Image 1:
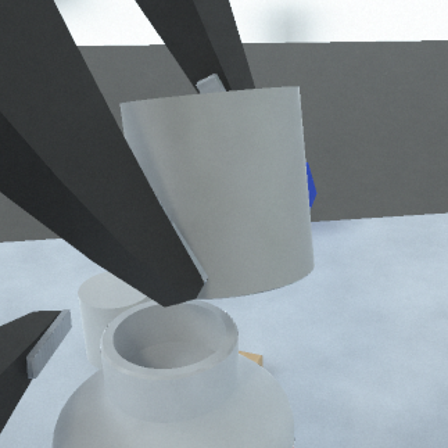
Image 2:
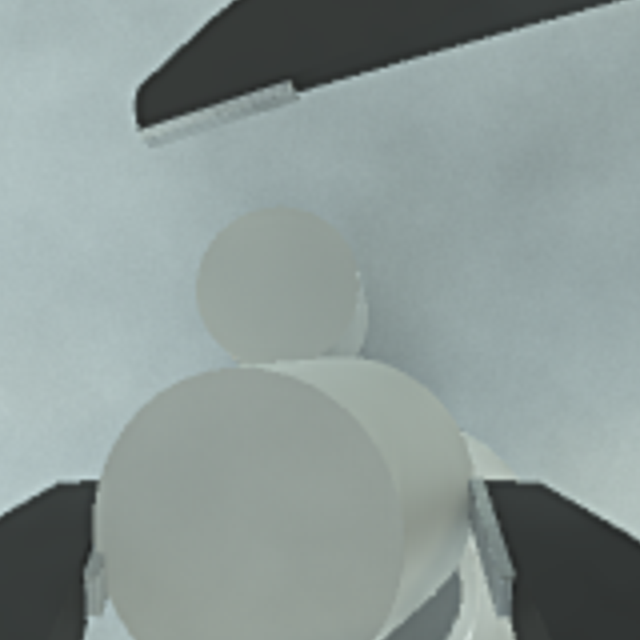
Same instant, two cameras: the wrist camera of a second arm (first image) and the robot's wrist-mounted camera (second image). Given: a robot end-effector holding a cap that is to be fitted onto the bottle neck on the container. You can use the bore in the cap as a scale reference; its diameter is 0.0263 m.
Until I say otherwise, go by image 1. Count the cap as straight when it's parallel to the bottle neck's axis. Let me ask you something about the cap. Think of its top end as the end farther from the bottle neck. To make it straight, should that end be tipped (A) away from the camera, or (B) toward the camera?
B
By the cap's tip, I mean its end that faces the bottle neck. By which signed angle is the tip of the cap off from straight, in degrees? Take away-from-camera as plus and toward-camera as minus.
-16°
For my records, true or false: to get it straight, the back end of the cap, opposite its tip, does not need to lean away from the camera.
True
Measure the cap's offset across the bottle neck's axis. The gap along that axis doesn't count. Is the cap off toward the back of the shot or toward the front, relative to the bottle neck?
Toward the front
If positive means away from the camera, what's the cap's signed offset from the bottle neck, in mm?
-2 mm
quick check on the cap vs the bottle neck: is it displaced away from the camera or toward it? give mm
toward the camera, 2 mm
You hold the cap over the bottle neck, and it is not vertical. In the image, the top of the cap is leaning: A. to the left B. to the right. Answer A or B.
A
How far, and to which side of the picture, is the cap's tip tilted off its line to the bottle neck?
4° to the right
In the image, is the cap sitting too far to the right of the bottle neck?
Yes
